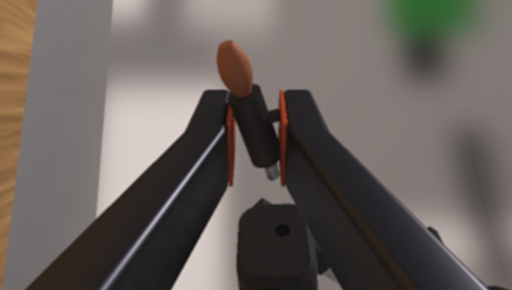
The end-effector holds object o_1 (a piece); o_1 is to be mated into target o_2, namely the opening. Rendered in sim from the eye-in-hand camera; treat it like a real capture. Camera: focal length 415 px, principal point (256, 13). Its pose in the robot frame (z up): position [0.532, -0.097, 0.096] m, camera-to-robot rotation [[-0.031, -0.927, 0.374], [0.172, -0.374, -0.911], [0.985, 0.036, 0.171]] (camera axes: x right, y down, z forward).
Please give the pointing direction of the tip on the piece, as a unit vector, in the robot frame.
[-0.74, -0.56, 0.38]
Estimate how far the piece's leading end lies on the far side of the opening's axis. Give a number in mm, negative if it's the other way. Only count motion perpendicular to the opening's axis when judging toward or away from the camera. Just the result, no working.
-5.1
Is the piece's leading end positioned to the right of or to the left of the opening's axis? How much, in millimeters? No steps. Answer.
1.2 mm left
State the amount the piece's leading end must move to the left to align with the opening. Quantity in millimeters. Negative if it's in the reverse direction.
-1.2
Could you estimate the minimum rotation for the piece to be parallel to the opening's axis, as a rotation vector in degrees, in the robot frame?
[9, -10, 3]
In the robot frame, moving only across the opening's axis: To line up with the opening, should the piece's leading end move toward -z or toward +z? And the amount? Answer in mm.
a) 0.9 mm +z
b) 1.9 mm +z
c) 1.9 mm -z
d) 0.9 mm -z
b
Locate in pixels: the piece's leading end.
(273, 175)
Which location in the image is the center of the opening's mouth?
(282, 230)
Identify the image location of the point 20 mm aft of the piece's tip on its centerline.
(248, 106)
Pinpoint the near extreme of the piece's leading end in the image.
(274, 180)
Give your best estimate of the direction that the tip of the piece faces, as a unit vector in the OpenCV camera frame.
[0.30, 0.90, 0.30]
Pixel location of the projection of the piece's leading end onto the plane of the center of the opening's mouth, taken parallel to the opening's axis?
(279, 246)
